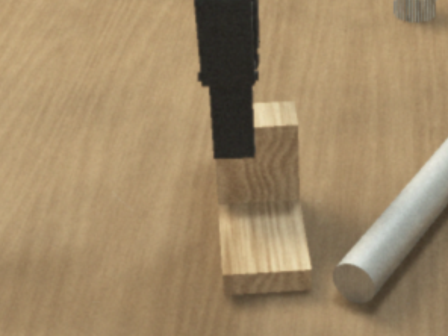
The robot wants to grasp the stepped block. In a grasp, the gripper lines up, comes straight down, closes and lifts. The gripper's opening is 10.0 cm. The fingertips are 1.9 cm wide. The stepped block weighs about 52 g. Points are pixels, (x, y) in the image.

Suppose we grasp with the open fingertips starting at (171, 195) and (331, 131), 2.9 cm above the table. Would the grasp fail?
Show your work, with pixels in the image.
Way in: clear.
The fingers overlap it by 2.8 cm from their tips.
Width at the pads: 4.7 cm
Once gripped, the pads press on it head-on.
Weight: about 52 g
Center of mass: (258, 191), 1.4 cm horizontally from the middle of where it's gripped
The pads can hold that.
Answer: No
